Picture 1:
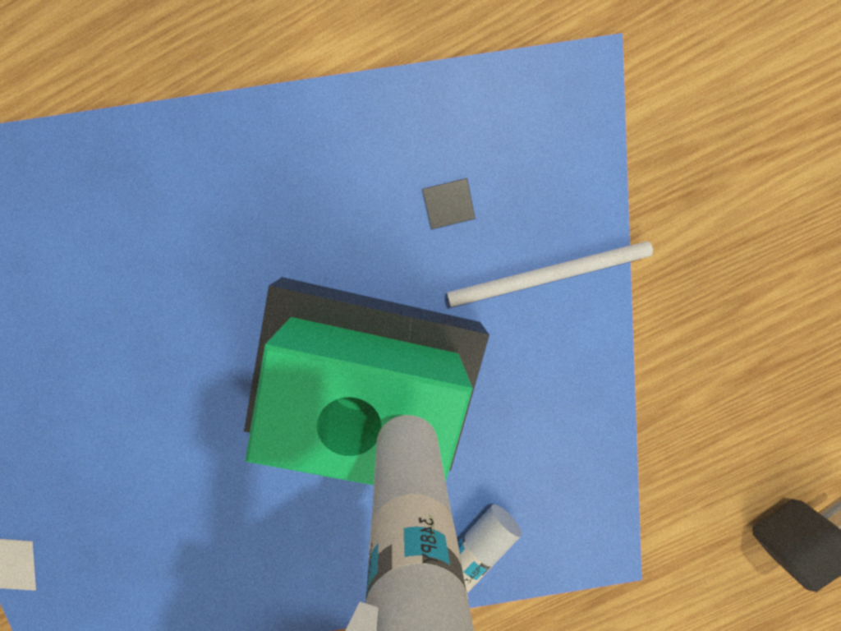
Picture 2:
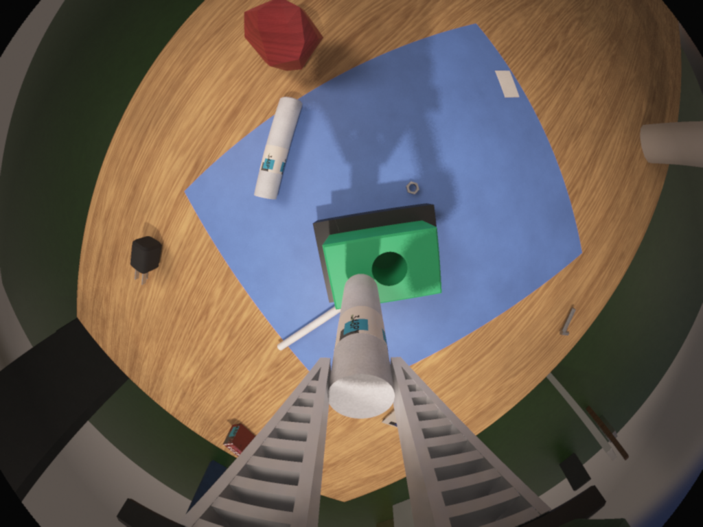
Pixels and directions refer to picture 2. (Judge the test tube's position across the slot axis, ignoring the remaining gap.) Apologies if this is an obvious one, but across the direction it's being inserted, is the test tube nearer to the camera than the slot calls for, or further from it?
further
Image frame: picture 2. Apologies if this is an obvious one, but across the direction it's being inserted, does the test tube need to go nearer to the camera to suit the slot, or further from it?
nearer
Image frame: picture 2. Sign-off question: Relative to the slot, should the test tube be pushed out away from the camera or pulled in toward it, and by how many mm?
In toward the camera, 4.7 mm
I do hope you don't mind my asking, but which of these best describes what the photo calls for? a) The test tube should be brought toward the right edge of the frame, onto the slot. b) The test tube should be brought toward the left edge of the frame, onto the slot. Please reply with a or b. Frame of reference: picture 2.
a
